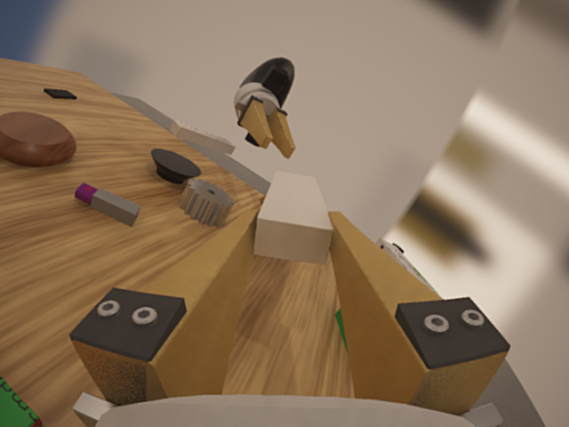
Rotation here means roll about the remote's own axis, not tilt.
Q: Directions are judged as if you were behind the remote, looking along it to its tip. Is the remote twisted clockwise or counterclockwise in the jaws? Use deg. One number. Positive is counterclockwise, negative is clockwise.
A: -8
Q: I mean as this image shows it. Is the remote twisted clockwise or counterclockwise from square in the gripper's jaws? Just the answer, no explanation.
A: Clockwise
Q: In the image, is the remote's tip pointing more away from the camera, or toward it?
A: Away
